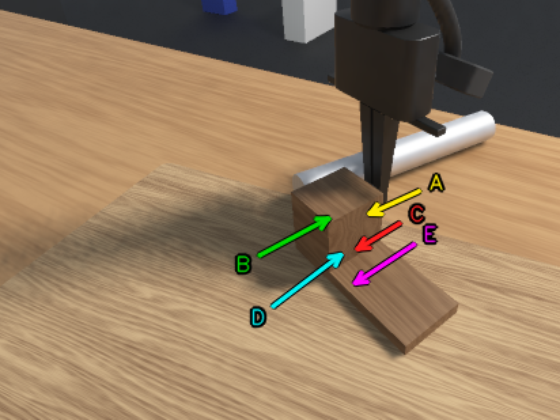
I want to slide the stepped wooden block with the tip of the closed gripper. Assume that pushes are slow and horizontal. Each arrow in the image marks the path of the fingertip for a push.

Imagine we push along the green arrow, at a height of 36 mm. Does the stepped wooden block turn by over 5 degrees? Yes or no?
Yes
